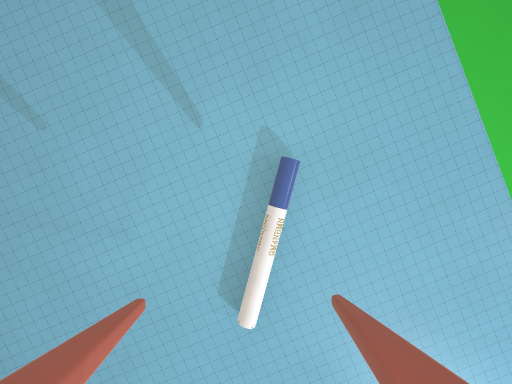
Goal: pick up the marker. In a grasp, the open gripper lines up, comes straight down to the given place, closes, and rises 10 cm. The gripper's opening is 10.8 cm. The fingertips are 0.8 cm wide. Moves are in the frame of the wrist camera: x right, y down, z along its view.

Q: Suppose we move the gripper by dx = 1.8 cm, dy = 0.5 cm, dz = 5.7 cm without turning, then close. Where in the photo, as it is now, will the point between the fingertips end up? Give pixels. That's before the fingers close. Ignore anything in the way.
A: [265, 274]

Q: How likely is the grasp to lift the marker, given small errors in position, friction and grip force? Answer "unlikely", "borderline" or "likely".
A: likely

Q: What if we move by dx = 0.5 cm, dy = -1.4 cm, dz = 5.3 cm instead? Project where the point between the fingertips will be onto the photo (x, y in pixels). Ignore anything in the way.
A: [249, 253]

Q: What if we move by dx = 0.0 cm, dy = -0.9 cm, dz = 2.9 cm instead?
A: [242, 269]

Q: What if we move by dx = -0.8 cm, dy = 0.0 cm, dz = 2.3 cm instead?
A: [230, 285]

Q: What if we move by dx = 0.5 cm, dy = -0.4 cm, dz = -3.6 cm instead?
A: [244, 333]

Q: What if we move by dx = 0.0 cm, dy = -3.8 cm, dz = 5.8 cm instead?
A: [244, 223]
